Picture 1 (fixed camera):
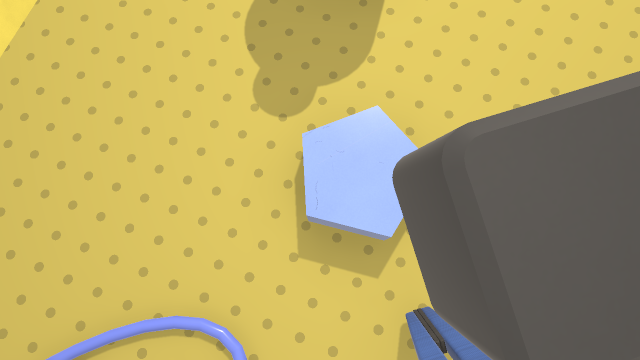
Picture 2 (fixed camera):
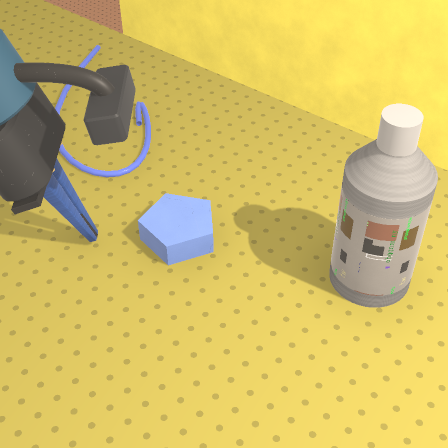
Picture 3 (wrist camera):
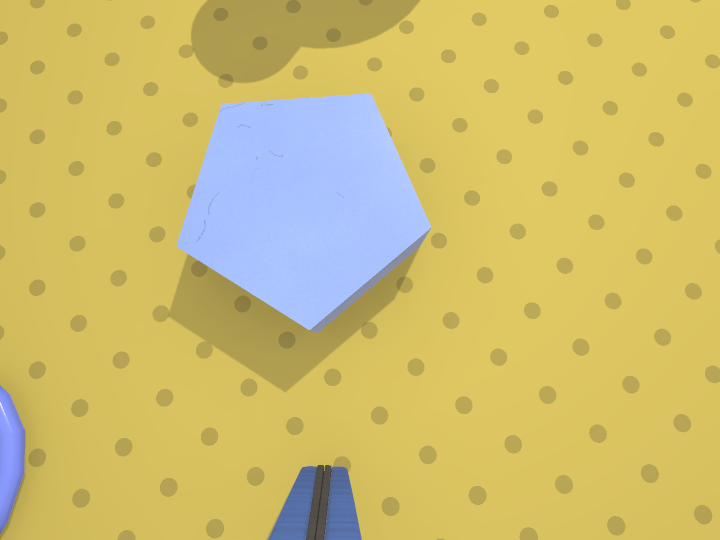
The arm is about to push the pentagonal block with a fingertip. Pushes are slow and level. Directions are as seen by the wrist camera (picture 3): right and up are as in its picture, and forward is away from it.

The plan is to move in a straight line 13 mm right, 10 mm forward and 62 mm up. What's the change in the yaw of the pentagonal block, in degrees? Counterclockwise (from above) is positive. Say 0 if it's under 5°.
15

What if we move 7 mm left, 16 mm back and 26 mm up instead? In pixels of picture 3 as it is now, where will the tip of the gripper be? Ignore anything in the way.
[292, 397]

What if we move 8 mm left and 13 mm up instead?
[295, 427]

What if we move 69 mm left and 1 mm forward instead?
[78, 473]
